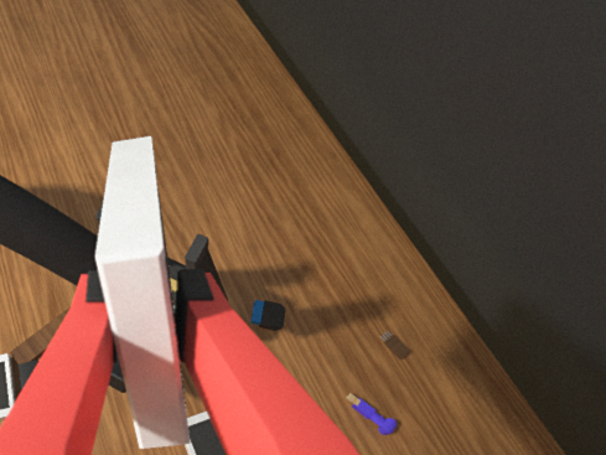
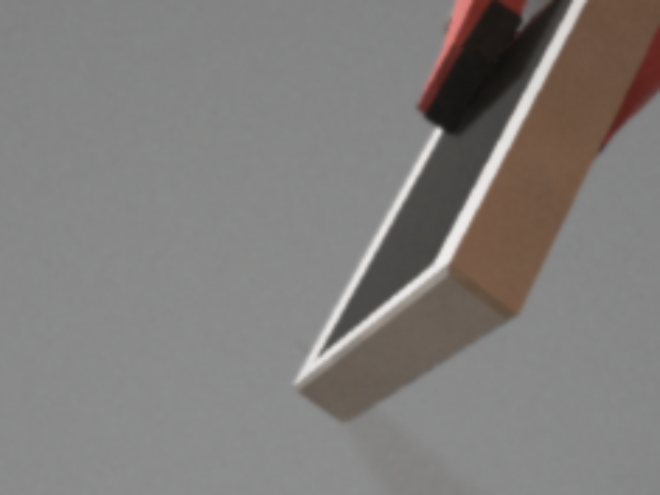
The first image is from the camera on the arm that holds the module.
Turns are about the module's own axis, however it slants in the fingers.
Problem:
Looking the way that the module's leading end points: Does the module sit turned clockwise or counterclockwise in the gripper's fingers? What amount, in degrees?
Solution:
counterclockwise, 9°
